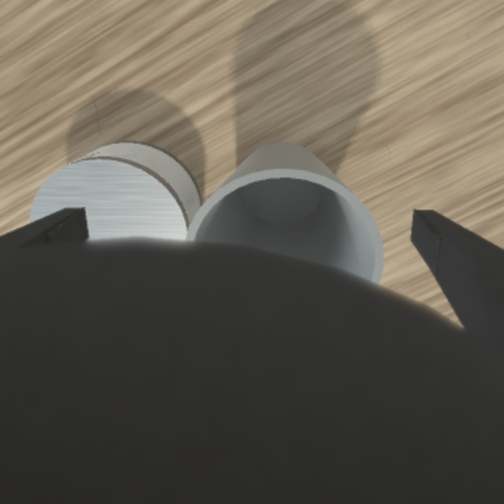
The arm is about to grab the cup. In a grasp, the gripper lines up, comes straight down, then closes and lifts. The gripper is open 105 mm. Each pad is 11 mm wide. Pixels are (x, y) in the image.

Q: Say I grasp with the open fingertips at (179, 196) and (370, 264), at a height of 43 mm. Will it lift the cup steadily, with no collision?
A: Yes
